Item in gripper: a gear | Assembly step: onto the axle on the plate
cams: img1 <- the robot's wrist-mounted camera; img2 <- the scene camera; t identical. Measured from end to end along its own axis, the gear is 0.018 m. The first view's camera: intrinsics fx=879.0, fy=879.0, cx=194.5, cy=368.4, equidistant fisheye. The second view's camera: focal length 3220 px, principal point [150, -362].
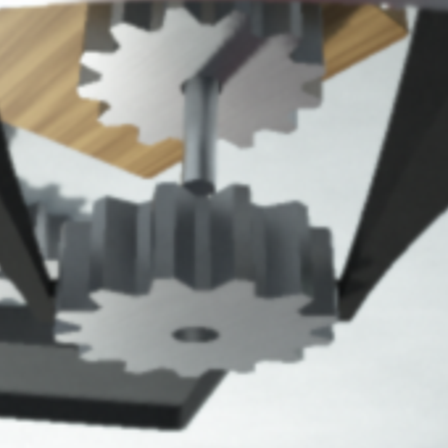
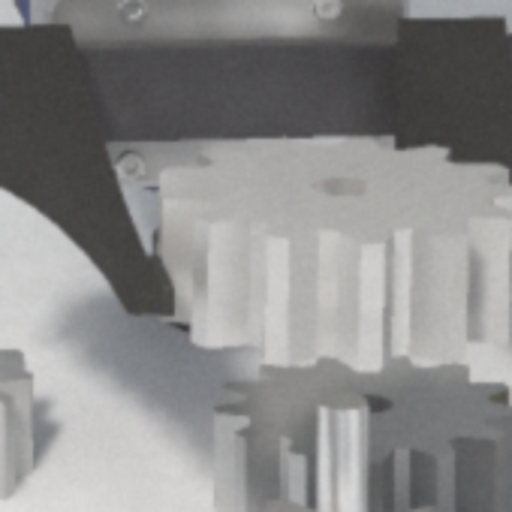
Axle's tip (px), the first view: [198, 188]
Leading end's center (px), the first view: [195, 248]
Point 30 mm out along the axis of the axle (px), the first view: [194, 327]
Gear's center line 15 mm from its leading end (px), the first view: [195, 320]
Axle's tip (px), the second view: [342, 401]
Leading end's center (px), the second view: [340, 308]
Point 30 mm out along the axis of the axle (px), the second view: [342, 199]
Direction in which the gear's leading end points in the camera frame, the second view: [-0.02, 0.99, 0.12]
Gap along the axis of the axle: 13.8 mm
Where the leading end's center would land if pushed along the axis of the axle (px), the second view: [340, 400]
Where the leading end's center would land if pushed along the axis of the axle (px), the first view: [197, 187]
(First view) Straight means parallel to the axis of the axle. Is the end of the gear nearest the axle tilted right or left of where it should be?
left
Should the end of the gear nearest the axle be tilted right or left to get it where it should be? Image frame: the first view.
right
